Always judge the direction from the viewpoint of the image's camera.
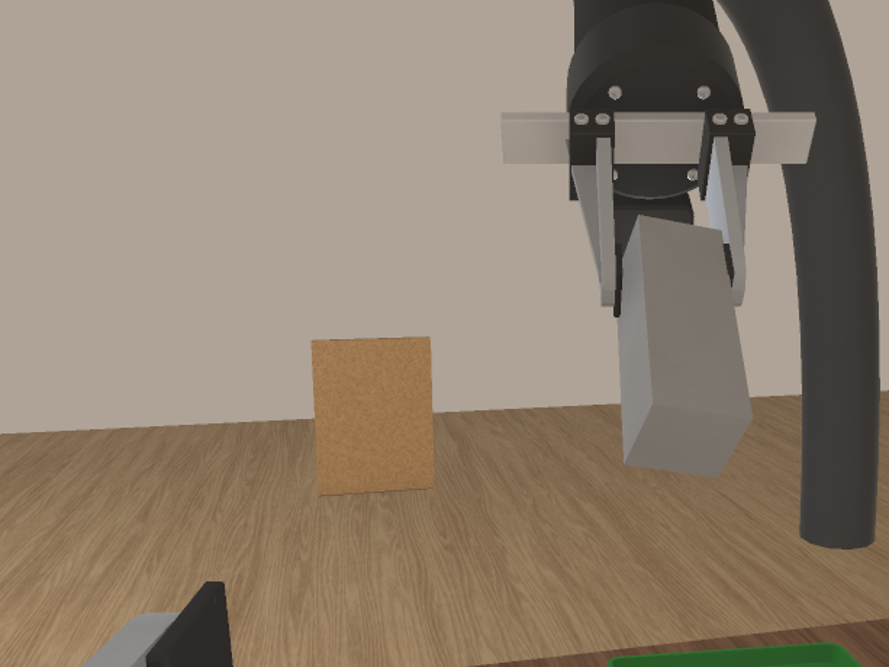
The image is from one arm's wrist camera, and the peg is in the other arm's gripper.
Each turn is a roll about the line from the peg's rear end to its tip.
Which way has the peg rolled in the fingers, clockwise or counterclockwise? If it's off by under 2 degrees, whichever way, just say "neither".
Clockwise
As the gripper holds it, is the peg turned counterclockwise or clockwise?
Clockwise
